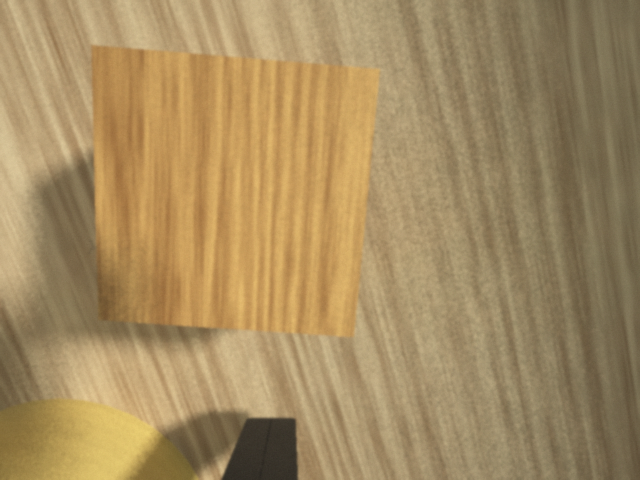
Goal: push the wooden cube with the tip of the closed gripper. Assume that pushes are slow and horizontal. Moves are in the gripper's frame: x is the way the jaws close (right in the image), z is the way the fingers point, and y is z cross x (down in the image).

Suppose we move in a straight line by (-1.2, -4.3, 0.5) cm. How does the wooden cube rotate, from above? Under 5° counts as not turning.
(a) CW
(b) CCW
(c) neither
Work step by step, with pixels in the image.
The push goes from (272, 426) to (215, 251).
In the image, it goes mostly up.
The center of mass is at (253, 193). Projected to the push's height, it's at (258, 192).
The push's line passes left of the center of mass.
Pushing up, left of the center of mass, turns it clockwise.
Answer: a
